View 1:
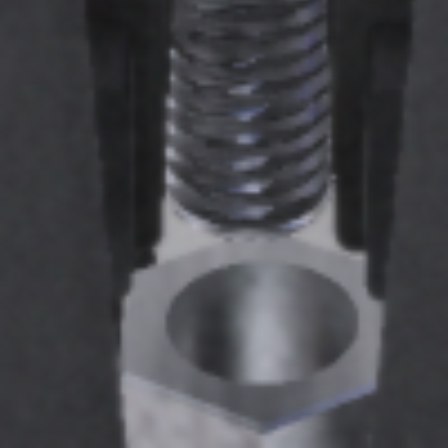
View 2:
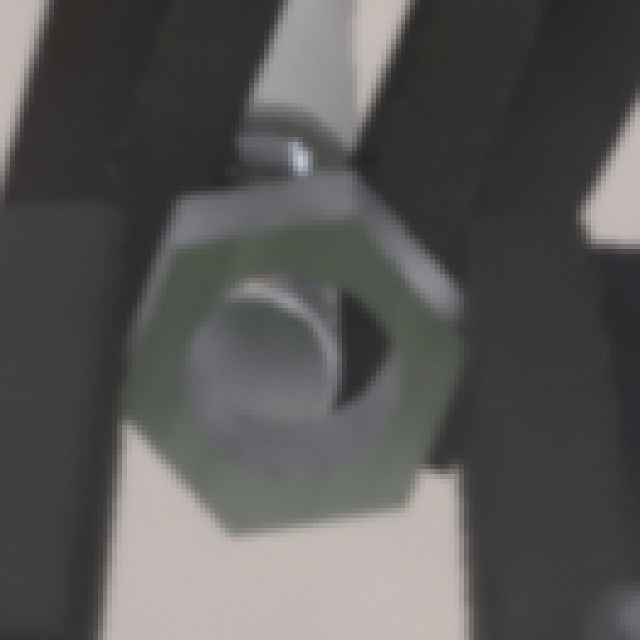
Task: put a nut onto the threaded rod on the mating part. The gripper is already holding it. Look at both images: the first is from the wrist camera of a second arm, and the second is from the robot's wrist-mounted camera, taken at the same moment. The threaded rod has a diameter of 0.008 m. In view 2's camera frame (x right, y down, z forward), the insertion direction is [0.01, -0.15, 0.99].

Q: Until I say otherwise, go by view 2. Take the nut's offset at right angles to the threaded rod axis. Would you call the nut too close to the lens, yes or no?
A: Yes

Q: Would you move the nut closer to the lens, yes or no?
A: No

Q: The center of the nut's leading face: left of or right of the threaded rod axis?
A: Right
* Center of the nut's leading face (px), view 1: [262, 320]
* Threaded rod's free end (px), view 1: [248, 196]
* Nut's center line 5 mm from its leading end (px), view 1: [263, 412]
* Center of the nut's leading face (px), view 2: [292, 324]
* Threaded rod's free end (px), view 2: [249, 374]
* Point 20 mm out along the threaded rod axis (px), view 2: [239, 530]
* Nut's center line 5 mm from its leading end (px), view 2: [292, 363]
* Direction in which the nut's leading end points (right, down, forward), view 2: [0.01, -0.19, 0.98]
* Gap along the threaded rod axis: 4 mm
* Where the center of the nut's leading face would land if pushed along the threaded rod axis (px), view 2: [293, 298]
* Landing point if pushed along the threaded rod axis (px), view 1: [262, 244]
